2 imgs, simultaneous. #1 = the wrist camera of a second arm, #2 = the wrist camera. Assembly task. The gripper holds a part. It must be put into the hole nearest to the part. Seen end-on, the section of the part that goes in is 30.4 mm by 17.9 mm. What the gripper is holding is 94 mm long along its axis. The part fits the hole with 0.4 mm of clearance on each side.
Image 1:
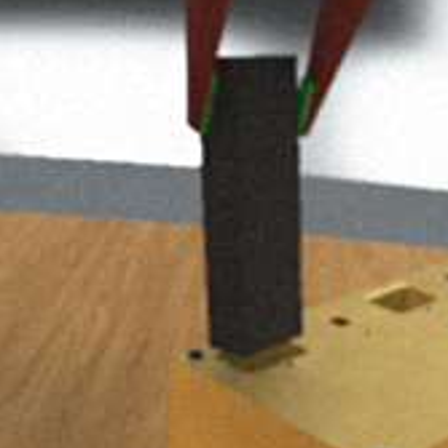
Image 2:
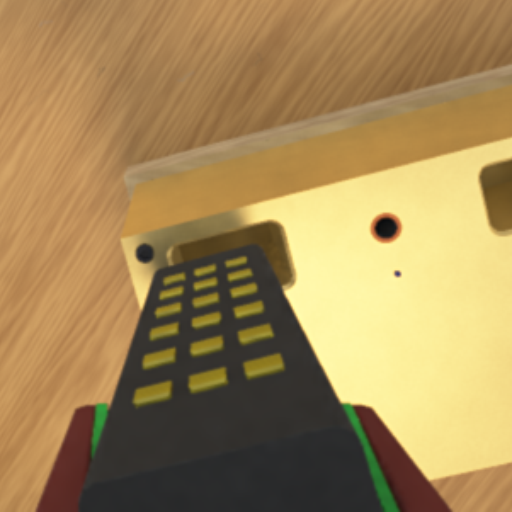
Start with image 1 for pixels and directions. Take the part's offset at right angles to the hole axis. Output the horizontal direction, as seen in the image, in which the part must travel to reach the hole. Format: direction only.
right

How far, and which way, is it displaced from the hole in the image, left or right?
2.3 mm left

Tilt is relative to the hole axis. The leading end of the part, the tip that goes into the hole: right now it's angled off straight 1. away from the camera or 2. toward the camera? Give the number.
2

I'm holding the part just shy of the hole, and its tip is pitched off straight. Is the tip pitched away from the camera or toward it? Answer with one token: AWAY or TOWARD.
TOWARD

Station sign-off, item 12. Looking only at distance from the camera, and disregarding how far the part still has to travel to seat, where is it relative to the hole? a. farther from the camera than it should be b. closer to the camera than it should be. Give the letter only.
b

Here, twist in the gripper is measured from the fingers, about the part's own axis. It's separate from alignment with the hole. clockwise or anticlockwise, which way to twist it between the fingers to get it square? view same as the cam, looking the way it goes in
clockwise

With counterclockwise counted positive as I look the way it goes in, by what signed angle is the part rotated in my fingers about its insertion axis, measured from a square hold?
16°

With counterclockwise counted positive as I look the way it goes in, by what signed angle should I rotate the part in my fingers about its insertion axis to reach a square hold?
-16°

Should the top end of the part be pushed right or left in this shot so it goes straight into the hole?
Right.

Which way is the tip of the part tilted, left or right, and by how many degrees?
Right, 7 degrees

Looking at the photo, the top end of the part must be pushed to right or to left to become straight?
right
